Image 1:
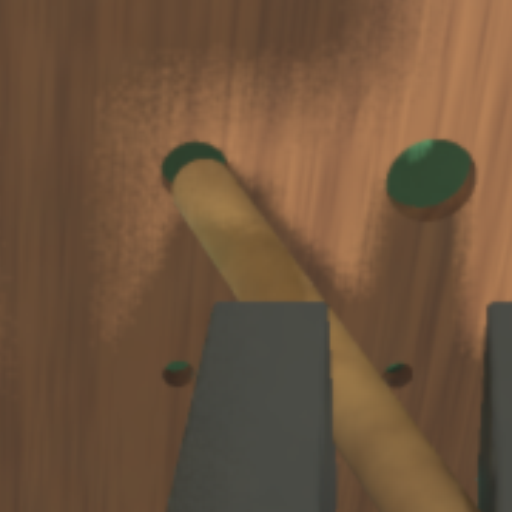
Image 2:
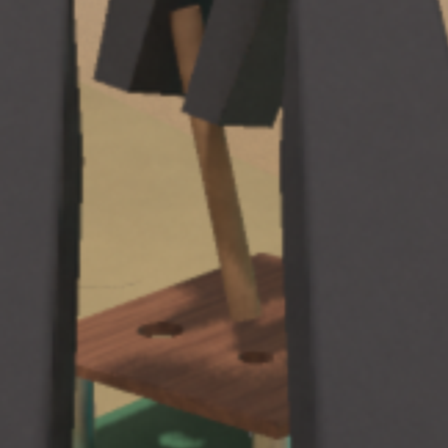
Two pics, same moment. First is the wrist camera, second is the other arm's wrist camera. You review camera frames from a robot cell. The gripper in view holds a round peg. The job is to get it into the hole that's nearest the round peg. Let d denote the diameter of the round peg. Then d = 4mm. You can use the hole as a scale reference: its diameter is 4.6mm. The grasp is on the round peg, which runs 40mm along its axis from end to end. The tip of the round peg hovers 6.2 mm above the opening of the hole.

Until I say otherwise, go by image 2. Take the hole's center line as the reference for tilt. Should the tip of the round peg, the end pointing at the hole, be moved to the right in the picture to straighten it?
No
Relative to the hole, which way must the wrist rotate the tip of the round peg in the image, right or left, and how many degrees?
Left, 10.6 degrees
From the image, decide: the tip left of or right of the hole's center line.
left
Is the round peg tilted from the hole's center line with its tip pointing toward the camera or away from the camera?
toward
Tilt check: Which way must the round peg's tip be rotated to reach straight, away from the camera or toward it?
The tip must be rotated 5.6° away from the camera.
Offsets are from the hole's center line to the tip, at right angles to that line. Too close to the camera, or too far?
Too close.
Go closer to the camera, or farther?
Farther.
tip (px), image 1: (202, 187)
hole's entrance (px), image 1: (195, 172)
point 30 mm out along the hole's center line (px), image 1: (251, 439)
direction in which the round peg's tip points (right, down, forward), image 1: [-0.40, -0.54, 0.74]
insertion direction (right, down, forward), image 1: [-0.20, -0.59, 0.78]
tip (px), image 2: (246, 316)
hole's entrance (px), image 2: (256, 357)
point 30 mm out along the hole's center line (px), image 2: (253, 130)
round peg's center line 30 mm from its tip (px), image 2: (199, 86)
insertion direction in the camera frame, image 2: [0.02, 0.97, 0.22]
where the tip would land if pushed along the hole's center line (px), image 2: (247, 362)
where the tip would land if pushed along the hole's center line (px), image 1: (192, 142)
